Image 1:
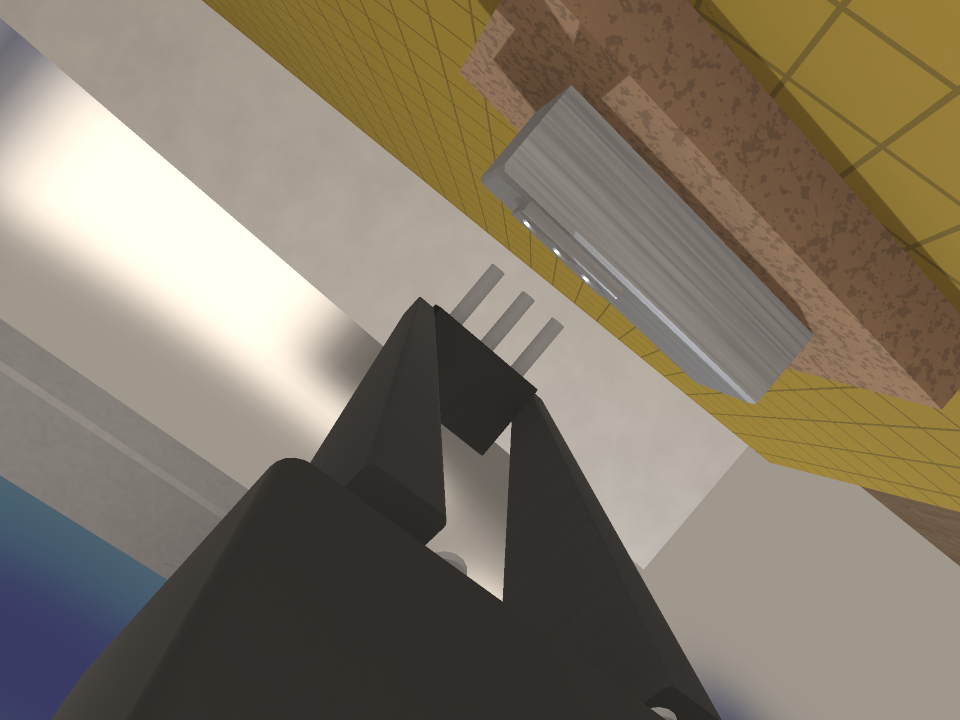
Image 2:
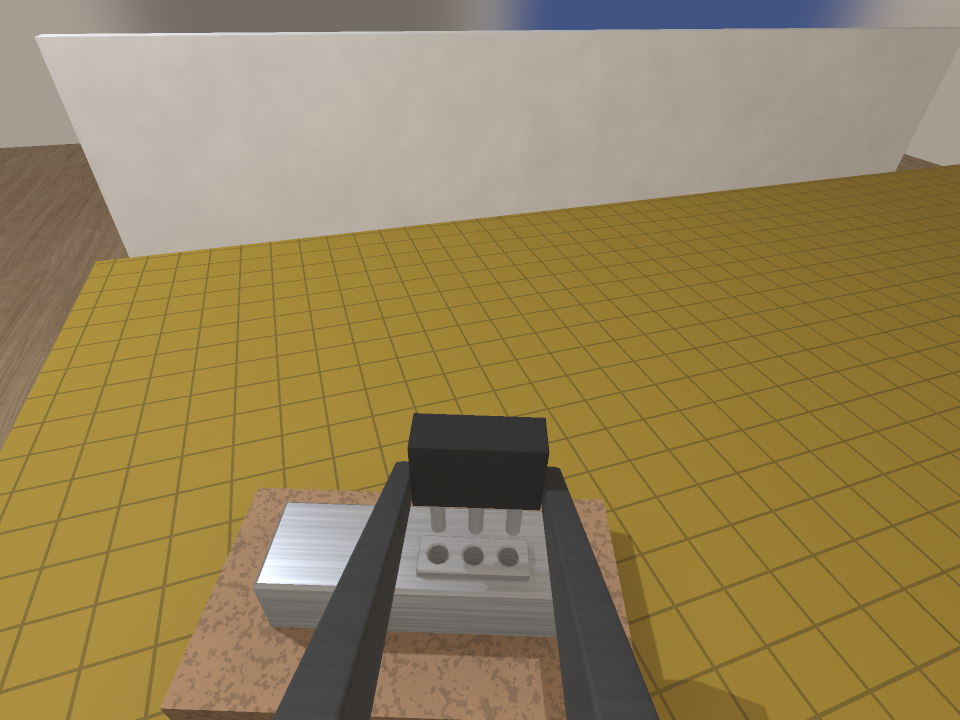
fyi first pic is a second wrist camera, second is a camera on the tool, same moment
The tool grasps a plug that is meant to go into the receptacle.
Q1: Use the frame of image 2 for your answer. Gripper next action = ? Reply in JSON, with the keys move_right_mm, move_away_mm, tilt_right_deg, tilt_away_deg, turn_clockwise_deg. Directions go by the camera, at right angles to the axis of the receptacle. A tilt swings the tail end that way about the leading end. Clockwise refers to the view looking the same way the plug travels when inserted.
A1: {"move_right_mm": -0.4, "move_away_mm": 0.0, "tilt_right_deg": 0, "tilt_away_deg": 0, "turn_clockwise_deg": 0}
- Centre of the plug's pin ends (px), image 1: (528, 296)
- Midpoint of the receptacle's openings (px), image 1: (563, 256)
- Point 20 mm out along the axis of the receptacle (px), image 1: (519, 309)
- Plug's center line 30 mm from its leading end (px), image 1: (462, 374)
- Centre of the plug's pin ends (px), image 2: (475, 527)
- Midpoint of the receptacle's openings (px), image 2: (473, 554)
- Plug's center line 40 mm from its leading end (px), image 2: (478, 442)
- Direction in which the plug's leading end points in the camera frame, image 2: [-0.03, 0.79, 0.61]
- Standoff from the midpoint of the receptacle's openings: 15.3 mm
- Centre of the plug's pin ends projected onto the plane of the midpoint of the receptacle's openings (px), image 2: (474, 554)
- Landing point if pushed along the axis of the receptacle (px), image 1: (562, 255)
